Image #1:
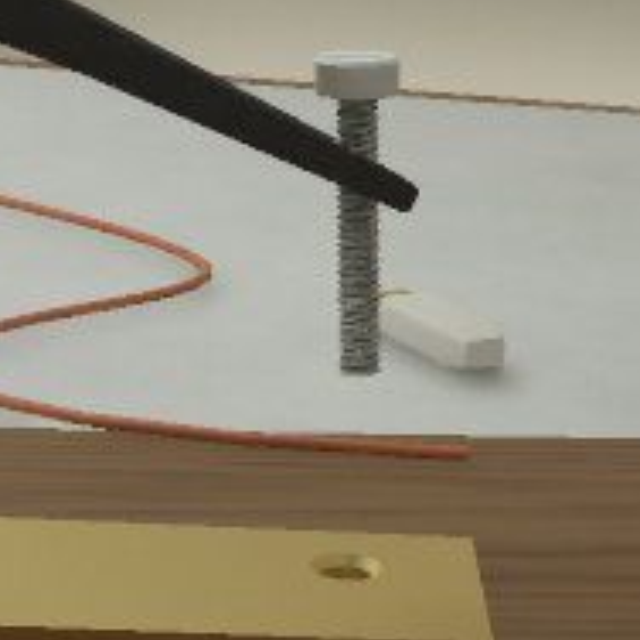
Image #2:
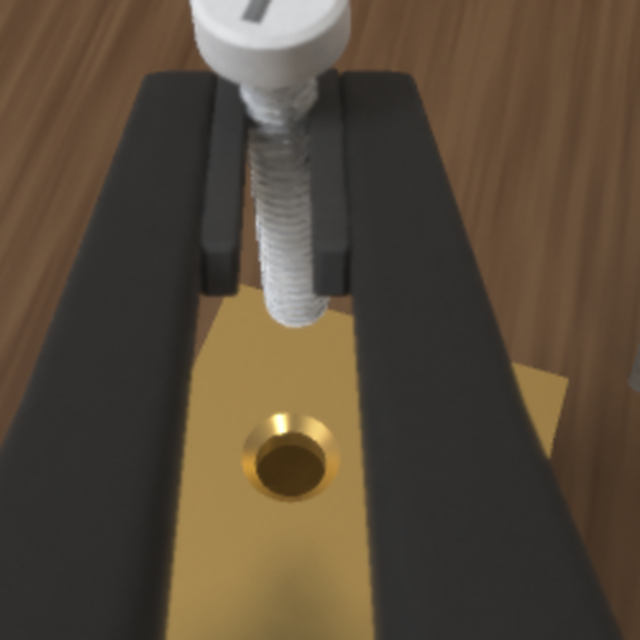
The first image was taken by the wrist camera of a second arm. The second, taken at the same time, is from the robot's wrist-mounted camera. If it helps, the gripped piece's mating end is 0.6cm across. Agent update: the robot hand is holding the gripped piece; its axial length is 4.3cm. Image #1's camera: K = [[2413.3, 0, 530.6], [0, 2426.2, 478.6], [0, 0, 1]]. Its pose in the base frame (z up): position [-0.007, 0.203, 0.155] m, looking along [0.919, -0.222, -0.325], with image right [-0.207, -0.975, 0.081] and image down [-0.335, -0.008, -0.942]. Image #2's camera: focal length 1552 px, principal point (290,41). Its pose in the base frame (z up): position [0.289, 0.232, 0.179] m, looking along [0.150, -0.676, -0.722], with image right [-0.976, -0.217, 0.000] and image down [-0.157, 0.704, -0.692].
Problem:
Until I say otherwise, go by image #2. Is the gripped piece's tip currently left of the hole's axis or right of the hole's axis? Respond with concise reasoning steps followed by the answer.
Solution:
Bottom at (297,301), hole at (290,457)
Gap along the axis ≈ 28.7 mm
Pushed straight in, it lands at (296,456)
Its miss has a component of 5.9 px right
Scale that way ≈ 9.5 px/mm
Offset = 5.9 / 9.5 = 0.6 mm
=> Right
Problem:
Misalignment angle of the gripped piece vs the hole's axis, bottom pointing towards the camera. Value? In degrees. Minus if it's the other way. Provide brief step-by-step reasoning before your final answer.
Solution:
Bottom at (297,301)
30 mm back along its center line: (279,96)
If it were straight, that would be at (298,81)
The difference has a component of 14.5 px closer to the camera
At about 9.56 px/mm, that's 14.5 / 9.56 = 1.5 mm
Its back end leans asin(1.5 / 30) = 3° that way, so its bottom points farther from the camera
=> -3
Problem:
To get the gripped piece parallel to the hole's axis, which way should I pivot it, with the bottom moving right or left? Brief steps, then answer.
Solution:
Bottom at (297,301)
30 mm back along its center line: (279,96)
If it were straight, that would be at (298,81)
The difference has a component of 19.5 px left
At about 12.88 px/mm, that's 19.5 / 12.88 = 1.5 mm
Its back end leans asin(1.5 / 30) = 3° that way, so its bottom points right
=> Left
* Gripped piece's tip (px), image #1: (359,372)
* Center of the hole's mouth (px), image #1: (345,566)
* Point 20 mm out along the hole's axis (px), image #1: (354,431)
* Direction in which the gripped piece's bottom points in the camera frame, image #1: [-0.01, 0.95, 0.30]
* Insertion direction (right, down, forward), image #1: [-0.08, 0.94, 0.33]
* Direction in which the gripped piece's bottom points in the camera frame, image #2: [0.05, 0.65, 0.75]
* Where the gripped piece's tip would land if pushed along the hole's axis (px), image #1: (347,568)
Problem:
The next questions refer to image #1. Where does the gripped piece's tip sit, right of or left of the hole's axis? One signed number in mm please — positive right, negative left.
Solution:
+0.3
